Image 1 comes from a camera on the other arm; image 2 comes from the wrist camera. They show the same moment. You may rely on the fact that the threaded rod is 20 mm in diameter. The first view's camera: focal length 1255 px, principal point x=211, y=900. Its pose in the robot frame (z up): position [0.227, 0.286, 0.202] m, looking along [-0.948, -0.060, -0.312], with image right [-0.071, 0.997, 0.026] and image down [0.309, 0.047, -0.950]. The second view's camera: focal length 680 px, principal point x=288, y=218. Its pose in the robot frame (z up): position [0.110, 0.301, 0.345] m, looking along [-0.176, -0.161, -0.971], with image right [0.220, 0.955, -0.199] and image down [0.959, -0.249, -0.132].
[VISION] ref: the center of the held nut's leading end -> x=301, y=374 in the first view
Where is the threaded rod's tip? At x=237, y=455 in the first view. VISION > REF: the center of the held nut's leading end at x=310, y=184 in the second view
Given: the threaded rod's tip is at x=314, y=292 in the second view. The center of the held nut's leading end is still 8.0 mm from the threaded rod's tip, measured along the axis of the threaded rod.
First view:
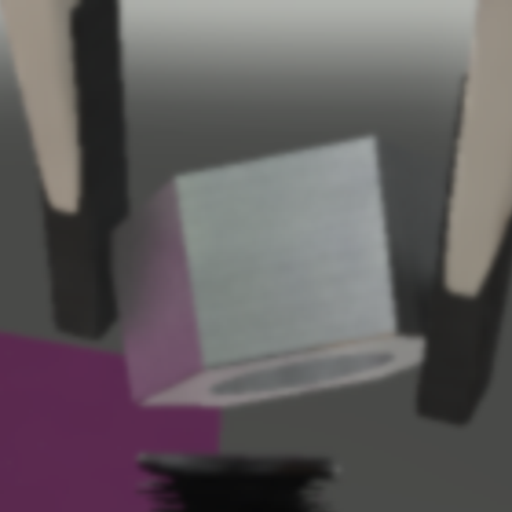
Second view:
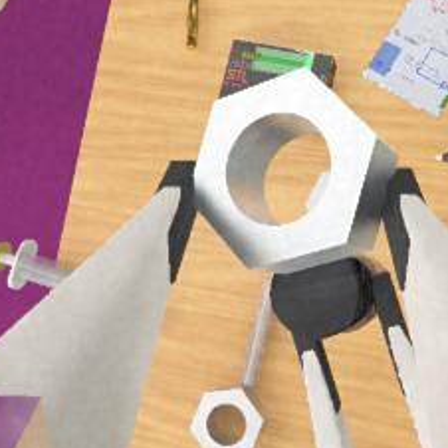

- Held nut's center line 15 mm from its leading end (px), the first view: x=281, y=223
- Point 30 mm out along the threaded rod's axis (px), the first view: x=247, y=89
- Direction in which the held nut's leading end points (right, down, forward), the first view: [0.16, 0.95, 0.26]
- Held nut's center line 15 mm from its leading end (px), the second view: x=281, y=170
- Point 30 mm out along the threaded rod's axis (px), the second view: x=286, y=295
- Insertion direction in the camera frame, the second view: [0.19, 0.09, 0.98]
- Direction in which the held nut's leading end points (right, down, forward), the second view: [0.38, 0.12, 0.92]
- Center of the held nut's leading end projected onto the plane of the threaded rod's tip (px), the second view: x=316, y=189
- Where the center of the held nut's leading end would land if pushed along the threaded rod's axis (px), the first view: x=297, y=453
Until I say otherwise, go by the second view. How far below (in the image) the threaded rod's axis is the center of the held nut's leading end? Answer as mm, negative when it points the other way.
-21.5
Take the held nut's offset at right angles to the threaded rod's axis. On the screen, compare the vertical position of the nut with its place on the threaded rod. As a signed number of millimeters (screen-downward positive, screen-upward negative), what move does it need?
+21.5 mm
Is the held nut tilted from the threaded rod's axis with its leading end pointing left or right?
Right
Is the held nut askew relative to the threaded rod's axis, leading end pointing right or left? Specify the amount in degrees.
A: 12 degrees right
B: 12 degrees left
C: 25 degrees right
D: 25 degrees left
A
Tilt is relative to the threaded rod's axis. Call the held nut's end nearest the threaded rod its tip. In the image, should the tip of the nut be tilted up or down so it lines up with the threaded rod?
up
